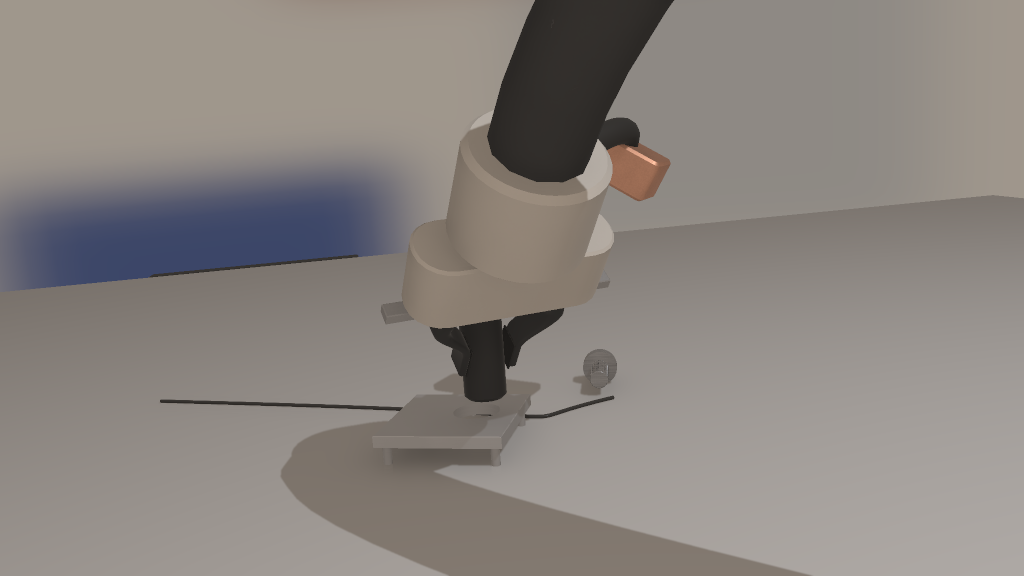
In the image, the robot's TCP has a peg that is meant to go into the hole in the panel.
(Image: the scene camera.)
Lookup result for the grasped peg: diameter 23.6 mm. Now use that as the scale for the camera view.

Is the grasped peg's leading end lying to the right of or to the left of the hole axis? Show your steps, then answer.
Tip at (485, 396), hole at (476, 410)
Gap along the axis ≈ 13.5 mm
Pushed straight in, it lands at (487, 420)
Its miss has a component of 10.4 px to the right
Scale that way ≈ 1.77 px/mm
Offset = 10.4 / 1.77 = 5.9 mm
Answer: Right
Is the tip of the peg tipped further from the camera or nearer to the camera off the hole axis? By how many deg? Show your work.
If it were straight, the peg would be seen about 73° from end-on
It's seen about 73° from end-on
Its back end leans 73 - 73 = 0°
Answer: 0°
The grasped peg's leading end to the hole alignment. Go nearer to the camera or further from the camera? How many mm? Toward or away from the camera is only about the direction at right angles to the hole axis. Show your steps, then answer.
Tip at (485, 396), hole at (476, 410)
Gap along the axis ≈ 13.5 mm
Pushed straight in, it lands at (487, 420)
Its miss has a component of 10.3 px nearer to the camera
Scale that way ≈ 0.56 px/mm
Offset = 10.3 / 0.56 = 18.4 mm
Answer: Further, 18.4 mm
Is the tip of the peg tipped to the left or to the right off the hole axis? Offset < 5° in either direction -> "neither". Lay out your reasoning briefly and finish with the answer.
Tip at (485, 396)
30 mm back along its center line: (481, 344)
If it were straight, that would be at (481, 344)
The difference has a component of 0.6 px to the right
At about 1.83 px/mm, that's 0.6 / 1.83 = 0.3 mm
Its back end leans asin(0.3 / 30) = 1° that way, so its tip points to the left
Answer: neither
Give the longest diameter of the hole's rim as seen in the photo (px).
47 px
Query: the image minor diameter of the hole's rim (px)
15 px
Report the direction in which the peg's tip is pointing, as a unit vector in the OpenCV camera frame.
[0.07, 0.98, 0.17]
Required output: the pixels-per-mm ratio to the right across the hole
1.7
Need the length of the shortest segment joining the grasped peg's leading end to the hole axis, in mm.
19.1 mm
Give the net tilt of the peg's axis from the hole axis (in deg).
1°
